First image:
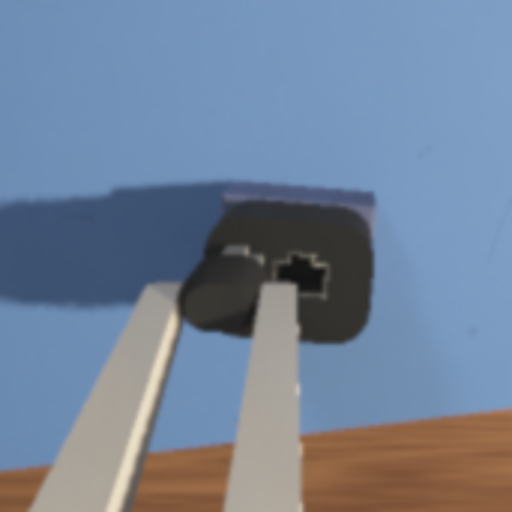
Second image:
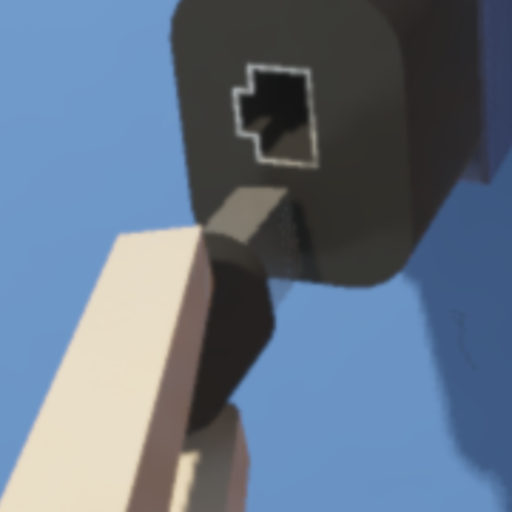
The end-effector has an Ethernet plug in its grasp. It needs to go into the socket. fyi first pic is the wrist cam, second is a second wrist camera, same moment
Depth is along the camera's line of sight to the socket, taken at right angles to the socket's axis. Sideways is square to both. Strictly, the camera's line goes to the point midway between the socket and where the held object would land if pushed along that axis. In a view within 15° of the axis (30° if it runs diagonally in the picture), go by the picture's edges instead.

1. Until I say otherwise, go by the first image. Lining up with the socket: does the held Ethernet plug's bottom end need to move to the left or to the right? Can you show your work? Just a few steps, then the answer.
Leading end at [238, 268], socket at [300, 278]
Gap along the axis ≈ 2.3 mm
Pushed straight in, it lands at [239, 266]
Its miss has a component of 60.0 px to the left
Scale that way ≈ 4.19 px/mm
Offset = 60.0 / 4.19 = 14.3 mm
Answer: right
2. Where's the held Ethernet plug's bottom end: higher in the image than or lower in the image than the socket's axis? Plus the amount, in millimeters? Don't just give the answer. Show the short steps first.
Leading end at [238, 268], socket at [300, 278]
Gap along the axis ≈ 2.3 mm
Pushed straight in, it lands at [239, 266]
Its miss has a component of 12.9 px toward the top of the picture
Scale that way ≈ 4.1 px/mm
Offset = 12.9 / 4.1 = 3.1 mm
Answer: 3.1 mm higher
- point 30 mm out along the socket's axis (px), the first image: [292, 311]
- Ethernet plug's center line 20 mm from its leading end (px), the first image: [227, 288]
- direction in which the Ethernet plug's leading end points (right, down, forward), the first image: [0.00, -0.15, 0.99]
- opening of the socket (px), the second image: [283, 116]
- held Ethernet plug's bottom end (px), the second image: [271, 228]
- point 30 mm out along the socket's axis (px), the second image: [177, 239]
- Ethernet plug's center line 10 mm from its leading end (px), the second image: [239, 269]
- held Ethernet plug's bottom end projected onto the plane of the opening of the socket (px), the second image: [278, 219]
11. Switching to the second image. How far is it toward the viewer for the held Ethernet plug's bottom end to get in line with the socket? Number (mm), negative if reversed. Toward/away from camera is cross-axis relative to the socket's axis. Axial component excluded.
12.5
